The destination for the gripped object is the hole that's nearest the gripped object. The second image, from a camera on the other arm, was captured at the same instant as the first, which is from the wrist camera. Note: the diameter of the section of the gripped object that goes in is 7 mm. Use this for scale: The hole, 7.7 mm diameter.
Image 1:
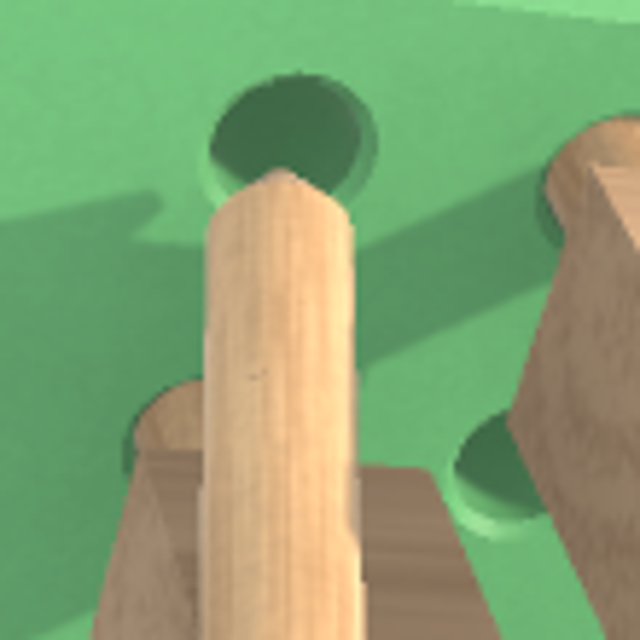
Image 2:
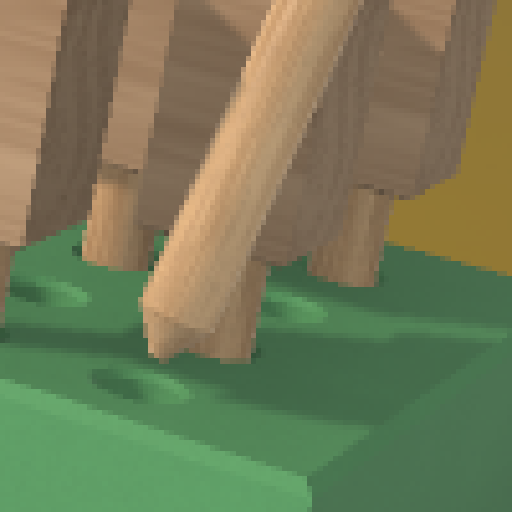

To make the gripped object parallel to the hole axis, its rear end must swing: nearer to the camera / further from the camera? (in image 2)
nearer
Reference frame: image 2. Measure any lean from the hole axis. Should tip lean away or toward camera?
away
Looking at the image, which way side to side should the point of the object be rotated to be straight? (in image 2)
Right
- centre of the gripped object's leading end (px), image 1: (279, 181)
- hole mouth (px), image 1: (288, 153)
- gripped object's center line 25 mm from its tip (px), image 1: (281, 549)
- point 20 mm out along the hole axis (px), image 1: (381, 375)
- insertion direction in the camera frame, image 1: [-0.22, -0.56, 0.80]
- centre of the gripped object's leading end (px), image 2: (158, 357)
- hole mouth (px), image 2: (140, 385)
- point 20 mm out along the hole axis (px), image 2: (182, 173)
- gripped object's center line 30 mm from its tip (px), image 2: (297, 48)
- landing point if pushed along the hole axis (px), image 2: (151, 389)
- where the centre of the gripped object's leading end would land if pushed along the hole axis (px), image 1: (266, 149)
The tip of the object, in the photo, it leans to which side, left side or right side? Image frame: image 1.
right
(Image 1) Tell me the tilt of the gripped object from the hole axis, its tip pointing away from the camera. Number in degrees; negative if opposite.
-5
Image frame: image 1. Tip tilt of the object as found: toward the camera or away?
As found, the tip is tilted 5° toward the camera.
